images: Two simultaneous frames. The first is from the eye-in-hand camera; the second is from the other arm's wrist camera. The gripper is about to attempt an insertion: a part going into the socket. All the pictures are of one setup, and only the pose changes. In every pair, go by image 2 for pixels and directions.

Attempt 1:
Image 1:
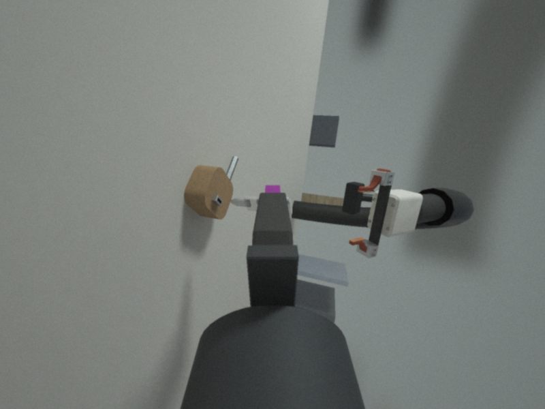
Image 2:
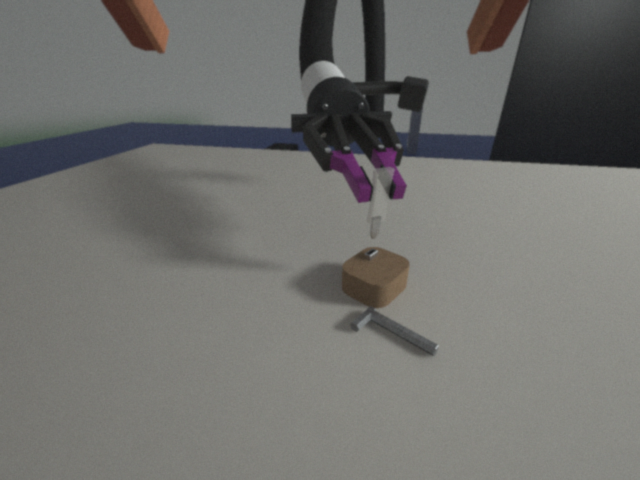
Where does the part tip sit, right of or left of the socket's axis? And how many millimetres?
right, 0.9 mm

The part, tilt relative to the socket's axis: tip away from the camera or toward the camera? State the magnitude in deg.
0 degrees

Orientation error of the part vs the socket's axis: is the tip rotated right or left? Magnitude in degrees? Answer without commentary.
left, 4 degrees

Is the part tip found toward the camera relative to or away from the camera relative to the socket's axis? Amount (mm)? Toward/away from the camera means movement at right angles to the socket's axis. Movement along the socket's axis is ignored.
away, 1.0 mm
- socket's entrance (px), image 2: [371, 252]
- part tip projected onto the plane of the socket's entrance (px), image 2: [372, 251]

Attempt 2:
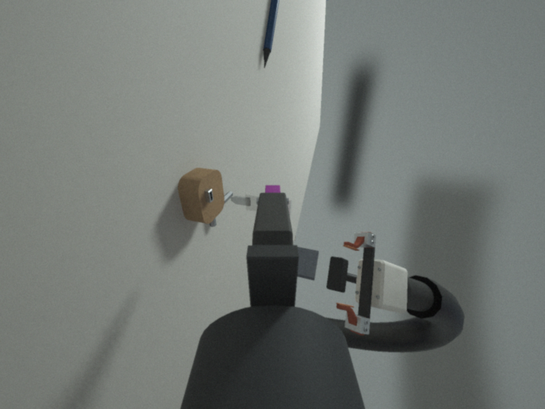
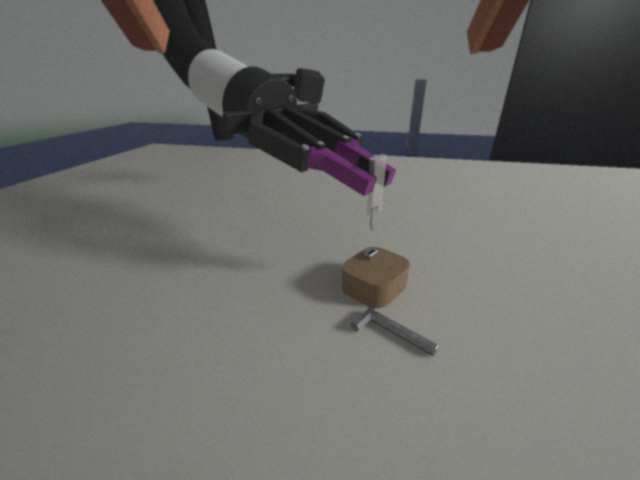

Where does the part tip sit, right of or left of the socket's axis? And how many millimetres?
0.0 mm

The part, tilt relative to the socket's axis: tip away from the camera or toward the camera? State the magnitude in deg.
0 degrees

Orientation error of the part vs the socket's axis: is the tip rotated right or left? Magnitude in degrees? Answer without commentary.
0 degrees

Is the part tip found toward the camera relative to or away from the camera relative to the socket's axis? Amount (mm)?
0.0 mm
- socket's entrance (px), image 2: [371, 252]
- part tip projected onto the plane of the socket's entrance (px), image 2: [371, 252]
